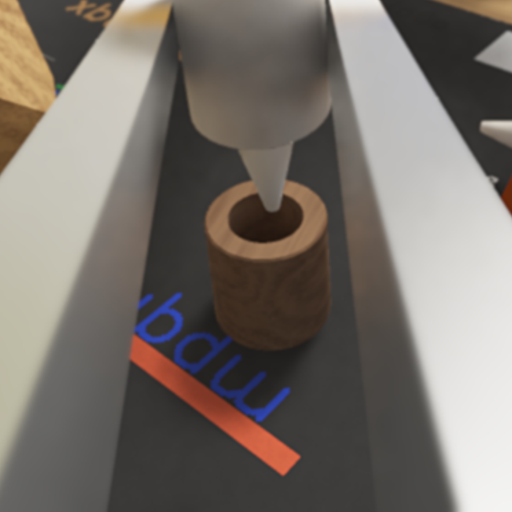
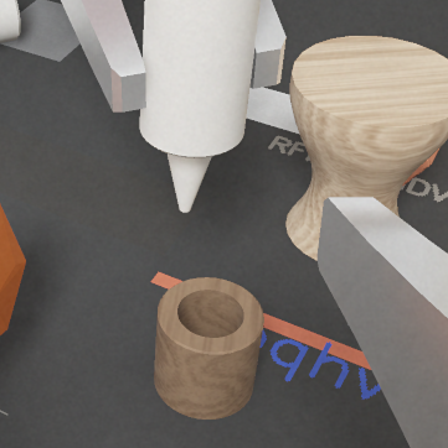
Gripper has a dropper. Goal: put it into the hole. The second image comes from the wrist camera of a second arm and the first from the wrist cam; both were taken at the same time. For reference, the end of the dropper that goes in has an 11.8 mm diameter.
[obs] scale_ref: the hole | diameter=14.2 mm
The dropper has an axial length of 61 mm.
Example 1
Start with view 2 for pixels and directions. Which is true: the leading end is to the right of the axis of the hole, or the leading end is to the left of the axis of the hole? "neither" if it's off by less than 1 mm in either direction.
left

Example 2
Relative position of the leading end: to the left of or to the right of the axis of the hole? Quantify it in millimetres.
left, 7.4 mm

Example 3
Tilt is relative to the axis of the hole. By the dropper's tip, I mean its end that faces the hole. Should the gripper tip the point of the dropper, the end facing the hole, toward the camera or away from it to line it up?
Away from it

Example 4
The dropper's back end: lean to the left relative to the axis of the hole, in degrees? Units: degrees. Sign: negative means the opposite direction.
0

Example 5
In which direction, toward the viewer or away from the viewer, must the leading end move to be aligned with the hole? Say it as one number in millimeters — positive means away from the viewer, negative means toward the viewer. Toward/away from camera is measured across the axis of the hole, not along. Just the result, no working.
-14.7

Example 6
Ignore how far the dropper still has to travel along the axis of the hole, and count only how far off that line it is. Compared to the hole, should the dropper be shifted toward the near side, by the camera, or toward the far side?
Toward the near side, 14.7 mm.
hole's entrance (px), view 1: x=265, y=216
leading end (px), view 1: x=272, y=206
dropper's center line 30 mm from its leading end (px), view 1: x=254, y=52
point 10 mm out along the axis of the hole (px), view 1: x=261, y=173
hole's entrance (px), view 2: x=210, y=313
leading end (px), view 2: x=184, y=209
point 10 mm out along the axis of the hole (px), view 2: x=214, y=280
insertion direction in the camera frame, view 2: [0.04, 0.75, 0.66]
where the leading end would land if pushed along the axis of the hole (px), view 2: x=180, y=263
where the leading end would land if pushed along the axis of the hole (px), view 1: x=278, y=280
